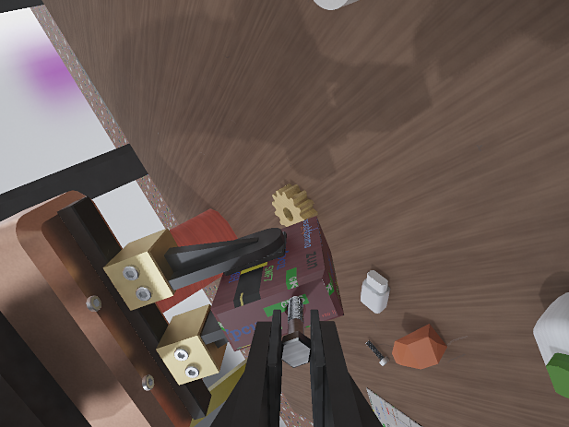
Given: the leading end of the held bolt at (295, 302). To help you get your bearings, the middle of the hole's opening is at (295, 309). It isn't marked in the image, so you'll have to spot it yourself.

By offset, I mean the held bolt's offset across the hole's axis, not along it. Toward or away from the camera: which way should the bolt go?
Away from the camera
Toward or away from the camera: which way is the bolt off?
Toward the camera
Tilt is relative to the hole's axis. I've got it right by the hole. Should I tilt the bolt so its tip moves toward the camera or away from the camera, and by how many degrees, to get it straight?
Tip toward the camera, 7.7°
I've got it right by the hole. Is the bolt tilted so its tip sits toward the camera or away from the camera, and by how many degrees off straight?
Tip away from the camera, 7.7°
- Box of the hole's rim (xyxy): [286, 301, 303, 316]
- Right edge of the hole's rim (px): (303, 309)
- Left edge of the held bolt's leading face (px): (288, 302)
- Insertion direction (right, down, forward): [0.00, -0.36, 0.93]
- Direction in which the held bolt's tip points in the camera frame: [0.01, -0.23, 0.97]
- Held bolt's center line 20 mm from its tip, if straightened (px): (296, 353)
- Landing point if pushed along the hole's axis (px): (295, 299)
